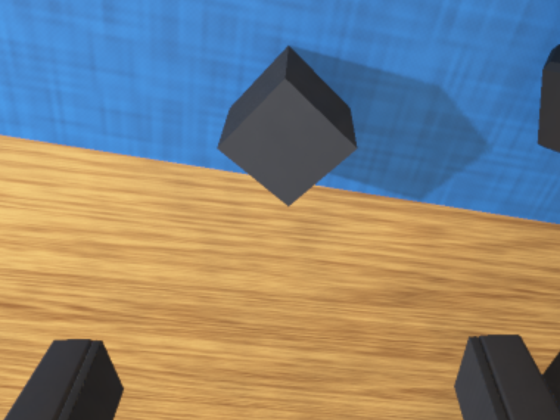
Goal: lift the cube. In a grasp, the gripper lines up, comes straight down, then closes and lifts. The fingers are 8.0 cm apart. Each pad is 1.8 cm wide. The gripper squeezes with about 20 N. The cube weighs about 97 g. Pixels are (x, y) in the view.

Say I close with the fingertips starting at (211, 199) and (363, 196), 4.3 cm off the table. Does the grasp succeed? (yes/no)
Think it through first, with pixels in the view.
Way in: clear.
The fingers overlap it by 0.4 cm from their tips.
They meet a corner or a slope.
That's too steep for friction to hold.
Answer: no
